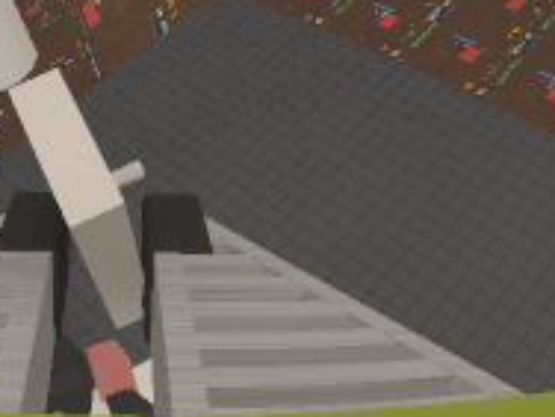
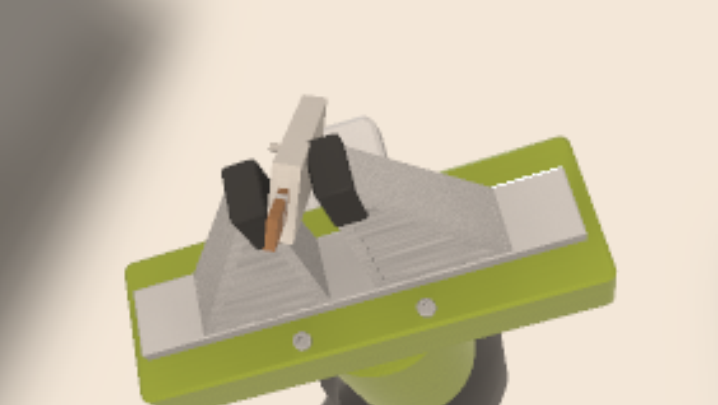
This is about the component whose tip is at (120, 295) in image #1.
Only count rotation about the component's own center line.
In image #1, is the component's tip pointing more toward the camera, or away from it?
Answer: Away
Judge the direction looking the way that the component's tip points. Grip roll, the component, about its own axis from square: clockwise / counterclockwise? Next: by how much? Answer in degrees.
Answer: Counterclockwise, 25°
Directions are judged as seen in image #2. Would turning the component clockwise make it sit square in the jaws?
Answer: No
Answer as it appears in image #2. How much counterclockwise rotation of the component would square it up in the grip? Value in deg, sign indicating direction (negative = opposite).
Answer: 25
